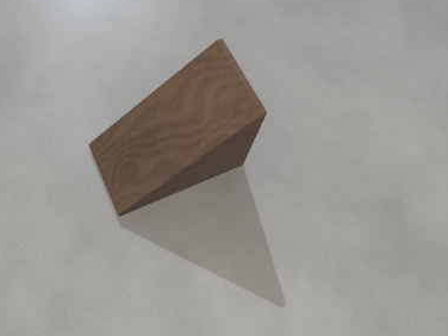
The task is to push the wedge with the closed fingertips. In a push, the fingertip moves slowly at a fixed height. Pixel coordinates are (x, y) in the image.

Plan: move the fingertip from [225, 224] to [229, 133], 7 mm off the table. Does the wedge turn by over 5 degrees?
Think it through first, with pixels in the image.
In the image, it goes mostly up.
The center of mass is at [186, 132]. Projected to the push's height, it's at [184, 141].
The push's line passes right of the center of mass.
Pushing up, right of the center of mass, turns it counterclockwise.
Answer: Yes
